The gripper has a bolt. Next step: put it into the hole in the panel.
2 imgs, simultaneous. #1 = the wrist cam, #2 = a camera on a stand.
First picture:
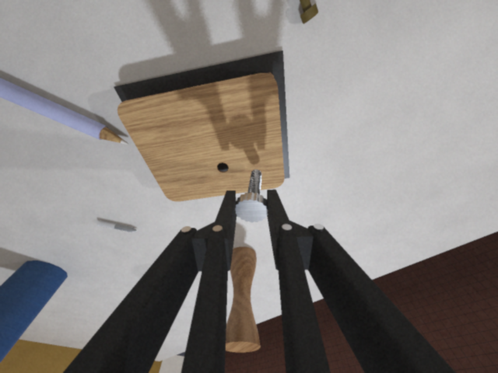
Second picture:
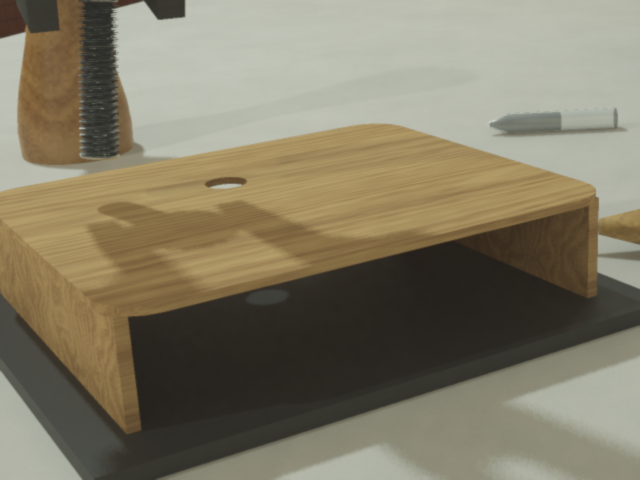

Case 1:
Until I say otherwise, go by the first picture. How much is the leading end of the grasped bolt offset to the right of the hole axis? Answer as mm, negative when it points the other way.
31.2
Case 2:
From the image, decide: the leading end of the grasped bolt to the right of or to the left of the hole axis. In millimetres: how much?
Right, 31.2 mm
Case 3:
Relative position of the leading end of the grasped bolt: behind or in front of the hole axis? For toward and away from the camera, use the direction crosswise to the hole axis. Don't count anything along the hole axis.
In front
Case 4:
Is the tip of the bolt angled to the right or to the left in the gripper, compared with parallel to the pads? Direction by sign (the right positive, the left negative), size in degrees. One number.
6.7
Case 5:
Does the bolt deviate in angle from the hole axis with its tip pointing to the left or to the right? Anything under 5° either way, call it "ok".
Right
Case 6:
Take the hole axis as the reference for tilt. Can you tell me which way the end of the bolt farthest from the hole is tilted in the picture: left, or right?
Left
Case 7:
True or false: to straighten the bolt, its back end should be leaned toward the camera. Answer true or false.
true
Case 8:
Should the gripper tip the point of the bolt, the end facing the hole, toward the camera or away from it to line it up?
Away from it
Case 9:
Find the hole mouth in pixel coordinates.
(222, 167)
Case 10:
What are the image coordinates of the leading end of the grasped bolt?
(256, 173)
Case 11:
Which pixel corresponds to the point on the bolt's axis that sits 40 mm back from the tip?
(251, 205)
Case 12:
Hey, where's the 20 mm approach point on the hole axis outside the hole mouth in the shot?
(220, 179)
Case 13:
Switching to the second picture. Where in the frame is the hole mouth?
(225, 182)
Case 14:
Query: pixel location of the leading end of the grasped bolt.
(99, 157)
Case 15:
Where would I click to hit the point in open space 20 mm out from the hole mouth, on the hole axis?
(219, 106)
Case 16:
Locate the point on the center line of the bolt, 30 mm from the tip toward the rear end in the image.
(98, 33)
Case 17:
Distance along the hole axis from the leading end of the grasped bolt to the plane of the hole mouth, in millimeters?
11.4 mm
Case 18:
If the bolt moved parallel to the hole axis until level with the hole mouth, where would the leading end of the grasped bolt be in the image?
(105, 201)
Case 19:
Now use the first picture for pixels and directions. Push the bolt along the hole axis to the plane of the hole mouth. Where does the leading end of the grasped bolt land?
(256, 166)
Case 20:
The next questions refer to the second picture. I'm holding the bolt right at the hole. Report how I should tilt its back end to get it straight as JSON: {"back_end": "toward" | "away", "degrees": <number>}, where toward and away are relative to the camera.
{"back_end": "toward", "degrees": 4.5}
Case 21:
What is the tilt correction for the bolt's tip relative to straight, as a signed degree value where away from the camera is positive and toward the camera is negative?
+4.5°
